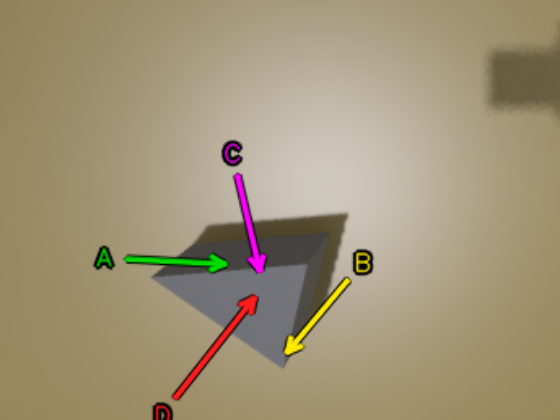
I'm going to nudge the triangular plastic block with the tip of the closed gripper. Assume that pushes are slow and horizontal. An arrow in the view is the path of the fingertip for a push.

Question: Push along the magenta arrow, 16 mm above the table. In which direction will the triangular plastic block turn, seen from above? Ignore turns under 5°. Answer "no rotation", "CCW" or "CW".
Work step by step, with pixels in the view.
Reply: The push goes from [237, 176] to [259, 270].
In the view, it goes mostly down.
The center of mass is at [262, 285].
The push's line passes through the center of mass.
Pushing down, through the center of mass, slides it with almost no turn.
Answer: no rotation
